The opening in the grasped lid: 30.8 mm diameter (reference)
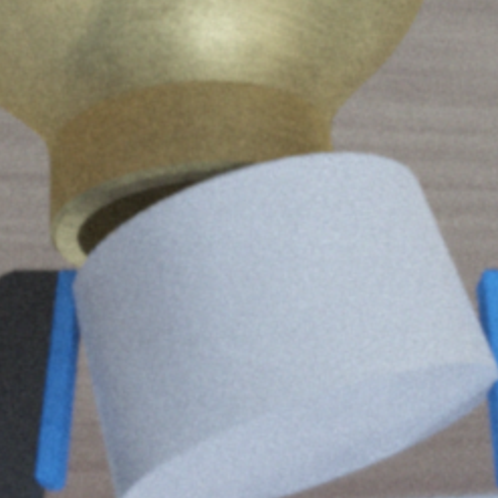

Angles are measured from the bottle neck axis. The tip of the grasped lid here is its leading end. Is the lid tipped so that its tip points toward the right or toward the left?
Its tip points toward the left.
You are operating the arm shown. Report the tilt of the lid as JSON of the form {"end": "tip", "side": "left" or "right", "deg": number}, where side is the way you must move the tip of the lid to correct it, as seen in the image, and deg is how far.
{"end": "tip", "side": "right", "deg": 11.3}
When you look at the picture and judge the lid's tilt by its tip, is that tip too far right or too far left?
The tip is too far left.
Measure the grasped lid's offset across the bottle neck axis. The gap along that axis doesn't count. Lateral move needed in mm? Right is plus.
-5 mm
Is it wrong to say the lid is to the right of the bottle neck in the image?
No
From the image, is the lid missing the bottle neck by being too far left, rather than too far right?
No
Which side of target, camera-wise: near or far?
Near.
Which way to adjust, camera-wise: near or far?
Far.
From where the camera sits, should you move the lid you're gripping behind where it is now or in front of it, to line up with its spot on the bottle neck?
Behind
